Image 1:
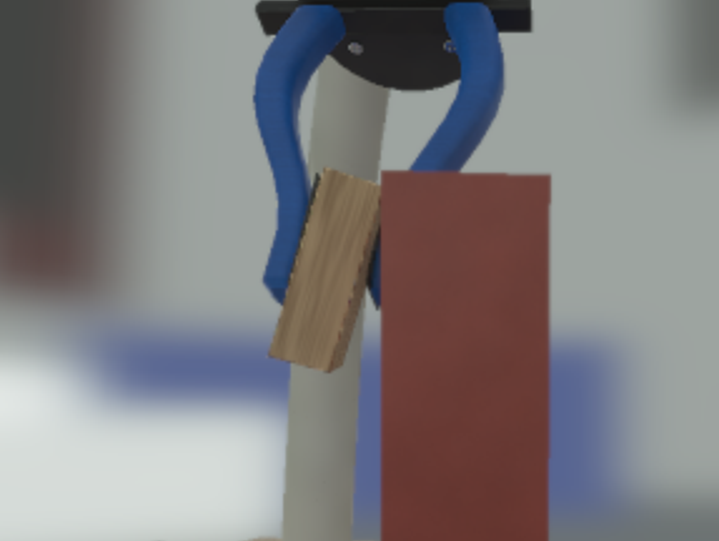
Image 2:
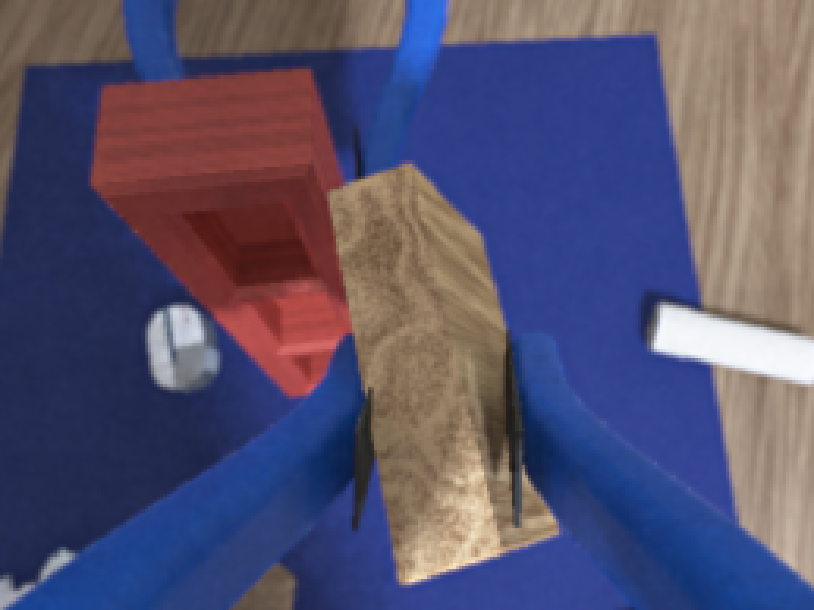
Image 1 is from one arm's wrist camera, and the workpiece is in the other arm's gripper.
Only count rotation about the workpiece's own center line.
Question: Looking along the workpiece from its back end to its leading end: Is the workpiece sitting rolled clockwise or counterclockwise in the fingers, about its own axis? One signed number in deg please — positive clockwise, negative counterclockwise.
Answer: -16
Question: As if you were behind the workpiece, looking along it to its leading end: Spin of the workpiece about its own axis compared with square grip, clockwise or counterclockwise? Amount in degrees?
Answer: counterclockwise, 16 degrees
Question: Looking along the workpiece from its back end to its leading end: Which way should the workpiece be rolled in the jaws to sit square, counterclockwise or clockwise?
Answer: clockwise
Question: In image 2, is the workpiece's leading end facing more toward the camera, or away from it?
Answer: away
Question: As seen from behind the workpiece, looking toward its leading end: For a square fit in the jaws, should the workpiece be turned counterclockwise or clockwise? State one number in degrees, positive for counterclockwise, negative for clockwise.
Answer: -16
